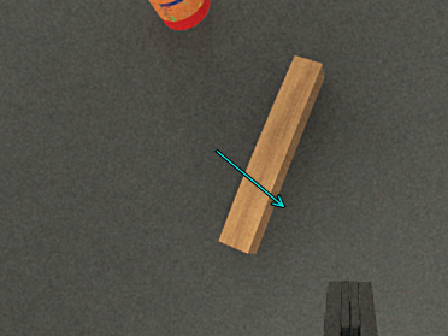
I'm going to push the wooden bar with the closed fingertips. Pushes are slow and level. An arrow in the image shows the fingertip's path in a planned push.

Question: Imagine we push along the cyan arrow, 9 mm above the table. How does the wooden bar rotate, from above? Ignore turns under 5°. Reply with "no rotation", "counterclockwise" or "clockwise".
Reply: counterclockwise
